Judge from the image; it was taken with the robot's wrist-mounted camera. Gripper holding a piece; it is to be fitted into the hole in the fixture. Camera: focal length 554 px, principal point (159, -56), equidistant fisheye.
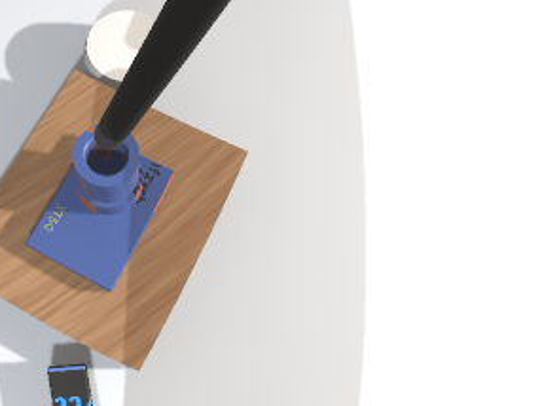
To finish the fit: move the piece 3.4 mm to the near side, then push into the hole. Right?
Not yet. That move goes the wrong way. Tilt the piece's upper end 11.1 degrees left and 5.0 degrees to the far side, pivoting on its bottom. Move the piece 3.4 mm to the far side. Then guide it straight in.
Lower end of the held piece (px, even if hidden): (108, 136)
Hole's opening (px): (105, 154)
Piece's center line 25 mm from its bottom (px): (124, 112)
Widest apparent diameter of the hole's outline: 42 px
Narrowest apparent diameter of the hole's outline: 39 px
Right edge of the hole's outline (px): (126, 153)
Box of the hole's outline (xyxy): [85, 135, 126, 174]
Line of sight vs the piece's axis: 18.7 degrees
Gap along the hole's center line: 28.6 mm
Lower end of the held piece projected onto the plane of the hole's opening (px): (110, 163)
